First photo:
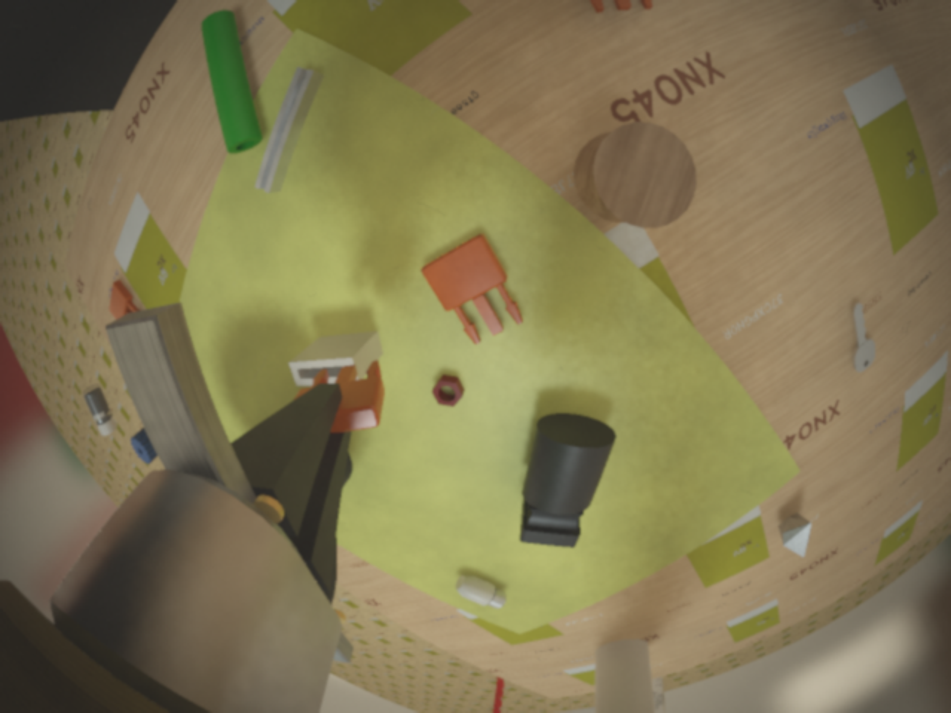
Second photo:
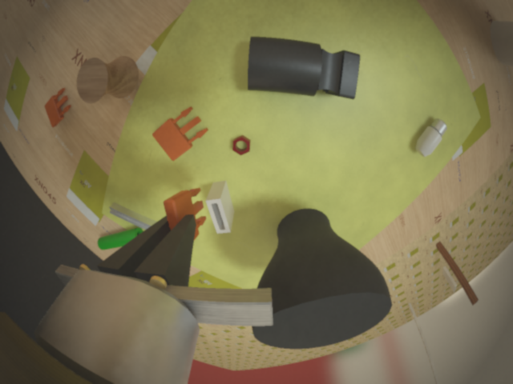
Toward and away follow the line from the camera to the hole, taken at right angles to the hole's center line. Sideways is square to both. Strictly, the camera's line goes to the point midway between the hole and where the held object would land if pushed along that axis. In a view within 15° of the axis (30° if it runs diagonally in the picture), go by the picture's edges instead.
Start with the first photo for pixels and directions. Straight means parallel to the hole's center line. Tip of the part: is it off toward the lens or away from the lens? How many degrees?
Away from the lens, 15°

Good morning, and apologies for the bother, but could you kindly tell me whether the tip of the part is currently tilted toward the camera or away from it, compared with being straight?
Away

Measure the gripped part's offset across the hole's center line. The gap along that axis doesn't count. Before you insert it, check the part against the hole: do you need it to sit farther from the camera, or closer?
Farther

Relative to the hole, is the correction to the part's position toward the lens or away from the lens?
Away from the lens

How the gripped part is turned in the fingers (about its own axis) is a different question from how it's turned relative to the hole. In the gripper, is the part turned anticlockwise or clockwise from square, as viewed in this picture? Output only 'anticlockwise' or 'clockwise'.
anticlockwise

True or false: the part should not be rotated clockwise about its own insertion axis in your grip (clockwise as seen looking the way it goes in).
False
